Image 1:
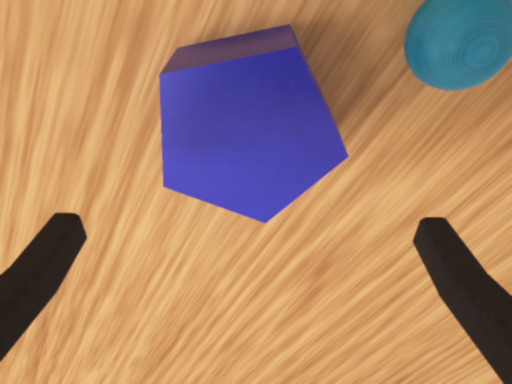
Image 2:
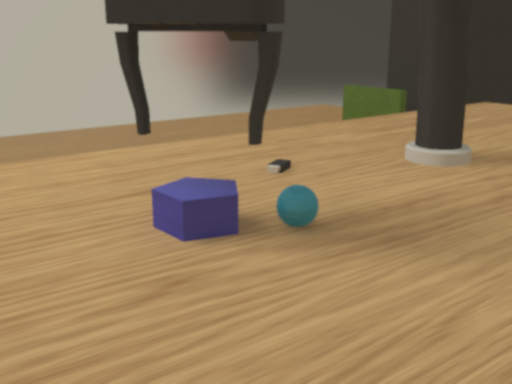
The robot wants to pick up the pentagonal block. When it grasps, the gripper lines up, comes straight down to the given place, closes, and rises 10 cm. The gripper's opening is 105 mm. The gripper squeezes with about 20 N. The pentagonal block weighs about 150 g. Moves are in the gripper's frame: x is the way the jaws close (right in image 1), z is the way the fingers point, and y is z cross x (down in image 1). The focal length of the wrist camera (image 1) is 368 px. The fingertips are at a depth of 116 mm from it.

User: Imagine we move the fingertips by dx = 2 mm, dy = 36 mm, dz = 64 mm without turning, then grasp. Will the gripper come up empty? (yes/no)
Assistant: yes

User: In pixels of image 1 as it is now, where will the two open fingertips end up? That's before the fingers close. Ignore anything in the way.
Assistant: (154, 197) and (358, 199)
